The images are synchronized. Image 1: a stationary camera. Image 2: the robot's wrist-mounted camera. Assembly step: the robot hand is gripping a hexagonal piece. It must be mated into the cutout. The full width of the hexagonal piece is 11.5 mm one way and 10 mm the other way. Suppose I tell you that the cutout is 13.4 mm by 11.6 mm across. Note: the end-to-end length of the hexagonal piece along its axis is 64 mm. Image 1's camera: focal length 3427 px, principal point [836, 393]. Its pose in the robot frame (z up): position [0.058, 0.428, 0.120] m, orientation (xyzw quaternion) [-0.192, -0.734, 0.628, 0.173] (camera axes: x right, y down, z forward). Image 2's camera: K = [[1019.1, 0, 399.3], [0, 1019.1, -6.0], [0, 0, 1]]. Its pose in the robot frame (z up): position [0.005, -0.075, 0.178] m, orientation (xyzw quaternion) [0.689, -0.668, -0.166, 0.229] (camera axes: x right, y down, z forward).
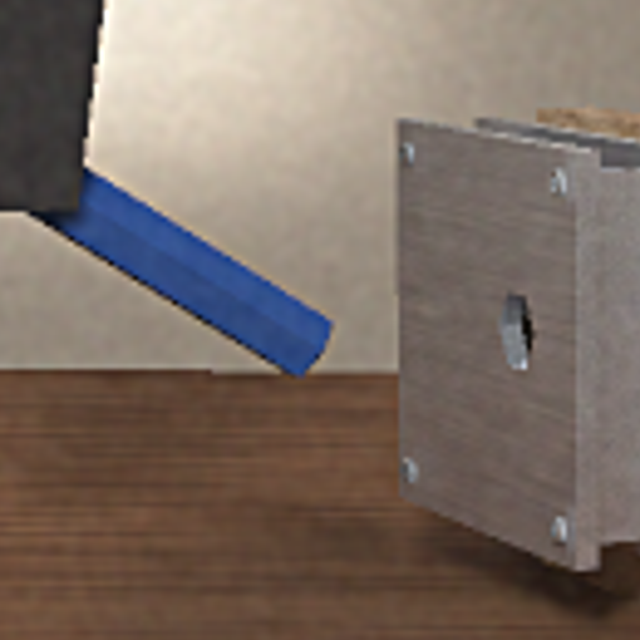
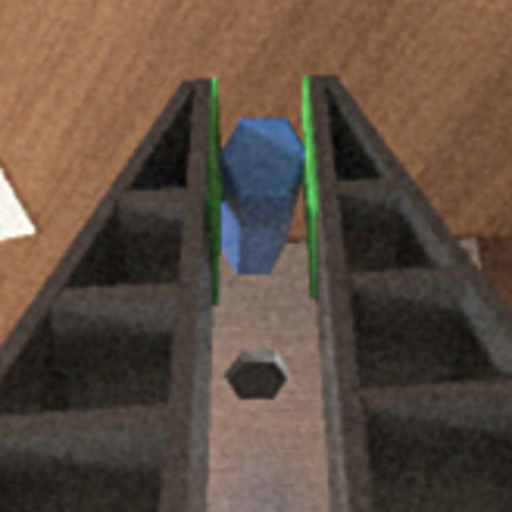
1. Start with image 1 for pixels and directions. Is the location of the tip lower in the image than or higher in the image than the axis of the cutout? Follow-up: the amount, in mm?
1.0 mm lower
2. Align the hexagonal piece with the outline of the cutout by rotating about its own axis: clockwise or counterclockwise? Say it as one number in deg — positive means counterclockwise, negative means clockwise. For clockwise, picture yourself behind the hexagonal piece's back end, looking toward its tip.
-3
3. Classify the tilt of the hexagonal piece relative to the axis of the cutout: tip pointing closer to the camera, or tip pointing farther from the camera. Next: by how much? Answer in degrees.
1° farther
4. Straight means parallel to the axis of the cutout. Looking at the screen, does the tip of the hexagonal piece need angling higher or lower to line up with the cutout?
Higher
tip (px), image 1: [312, 349]
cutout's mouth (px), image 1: [516, 330]
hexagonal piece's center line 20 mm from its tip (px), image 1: [205, 283]
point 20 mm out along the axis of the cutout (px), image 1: [399, 337]
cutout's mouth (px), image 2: [257, 374]
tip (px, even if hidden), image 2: [253, 247]
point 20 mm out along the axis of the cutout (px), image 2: [255, 305]
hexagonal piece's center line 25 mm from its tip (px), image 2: [256, 218]
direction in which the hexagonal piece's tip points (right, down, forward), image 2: [-0.15, 0.40, 0.90]
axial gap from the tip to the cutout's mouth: 34.4 mm
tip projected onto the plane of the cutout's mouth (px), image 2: [257, 369]
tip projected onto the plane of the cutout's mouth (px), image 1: [516, 337]
